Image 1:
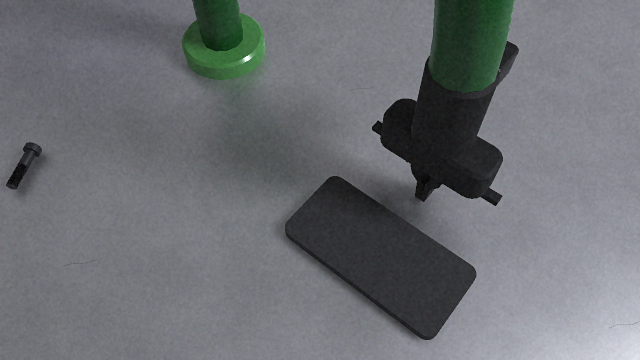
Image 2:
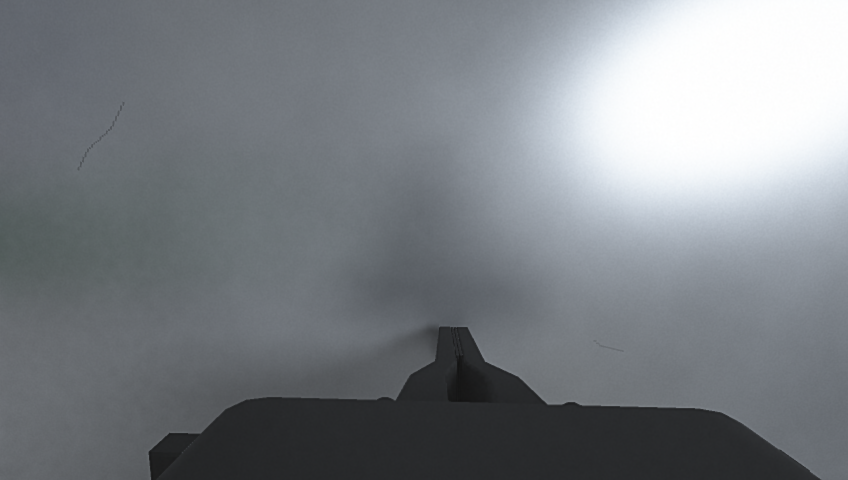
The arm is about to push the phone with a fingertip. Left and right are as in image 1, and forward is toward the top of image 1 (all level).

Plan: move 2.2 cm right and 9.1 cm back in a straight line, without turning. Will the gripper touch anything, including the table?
Yes.
